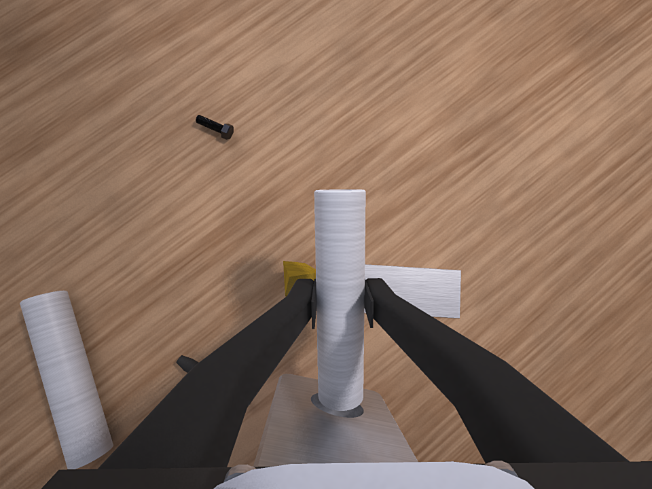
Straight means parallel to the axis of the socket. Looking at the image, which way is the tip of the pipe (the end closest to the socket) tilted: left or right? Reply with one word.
right
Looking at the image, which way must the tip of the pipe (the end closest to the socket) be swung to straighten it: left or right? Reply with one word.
left
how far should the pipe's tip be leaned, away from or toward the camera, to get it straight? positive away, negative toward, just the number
-18.1°
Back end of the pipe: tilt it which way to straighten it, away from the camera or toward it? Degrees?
Away from the camera, 18.1°
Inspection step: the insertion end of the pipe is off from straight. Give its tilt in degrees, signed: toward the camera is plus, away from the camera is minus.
-18.1°
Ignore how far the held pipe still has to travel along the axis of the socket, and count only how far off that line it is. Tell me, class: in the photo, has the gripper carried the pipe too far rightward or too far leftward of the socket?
It has carried it too far rightward.
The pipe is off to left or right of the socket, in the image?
Right
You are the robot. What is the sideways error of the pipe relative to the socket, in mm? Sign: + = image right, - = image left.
+0.8 mm
